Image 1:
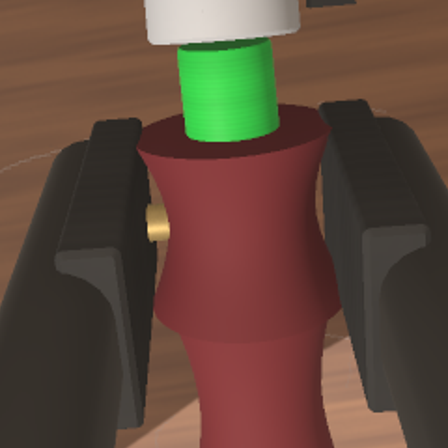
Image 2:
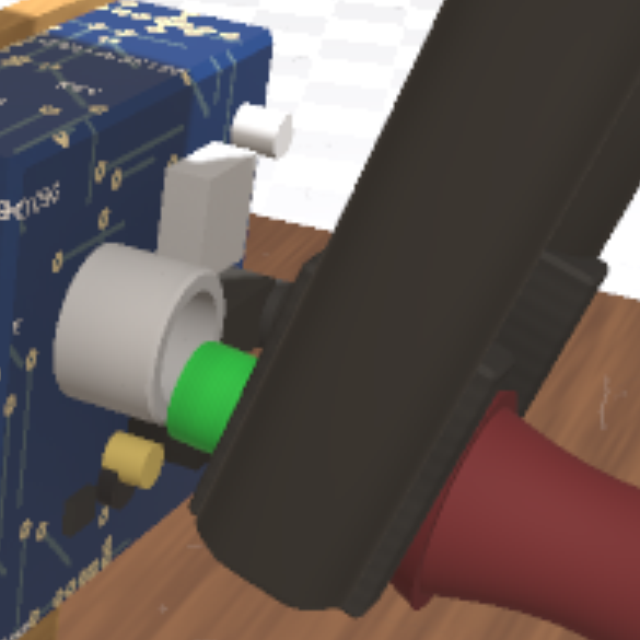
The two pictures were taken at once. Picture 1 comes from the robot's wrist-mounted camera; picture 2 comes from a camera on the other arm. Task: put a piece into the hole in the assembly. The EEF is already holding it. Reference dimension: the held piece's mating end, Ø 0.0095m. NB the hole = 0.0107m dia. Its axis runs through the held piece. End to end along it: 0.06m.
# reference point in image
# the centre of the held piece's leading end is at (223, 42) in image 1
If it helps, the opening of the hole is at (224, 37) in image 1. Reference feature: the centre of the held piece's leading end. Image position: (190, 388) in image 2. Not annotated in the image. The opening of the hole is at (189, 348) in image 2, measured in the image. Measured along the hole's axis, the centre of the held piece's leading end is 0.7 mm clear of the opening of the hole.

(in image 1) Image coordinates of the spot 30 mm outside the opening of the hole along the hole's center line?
(250, 347)
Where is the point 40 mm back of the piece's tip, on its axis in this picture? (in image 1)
(261, 411)
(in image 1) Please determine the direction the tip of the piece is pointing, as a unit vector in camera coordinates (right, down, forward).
[-0.11, -0.98, -0.14]
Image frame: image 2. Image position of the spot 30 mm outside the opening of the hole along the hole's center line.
(512, 443)
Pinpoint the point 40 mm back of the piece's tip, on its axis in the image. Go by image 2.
(616, 564)
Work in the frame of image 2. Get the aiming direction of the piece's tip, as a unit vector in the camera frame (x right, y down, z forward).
[-0.83, -0.40, 0.38]
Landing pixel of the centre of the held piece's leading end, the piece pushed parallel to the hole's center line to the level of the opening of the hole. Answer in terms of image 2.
(184, 386)
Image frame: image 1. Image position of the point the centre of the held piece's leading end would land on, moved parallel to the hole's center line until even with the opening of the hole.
(223, 36)
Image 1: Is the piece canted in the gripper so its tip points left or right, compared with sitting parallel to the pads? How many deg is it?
left, 1°
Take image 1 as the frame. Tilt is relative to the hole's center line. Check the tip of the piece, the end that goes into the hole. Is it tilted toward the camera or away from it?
Toward the camera
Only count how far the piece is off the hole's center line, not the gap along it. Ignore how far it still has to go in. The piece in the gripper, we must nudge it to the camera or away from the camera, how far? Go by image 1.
To the camera, 3.7 mm.
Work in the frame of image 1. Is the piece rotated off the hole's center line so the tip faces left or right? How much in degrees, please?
left, 1°
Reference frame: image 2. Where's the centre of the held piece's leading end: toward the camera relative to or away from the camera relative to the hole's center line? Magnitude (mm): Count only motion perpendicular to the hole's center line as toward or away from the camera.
away, 1.5 mm
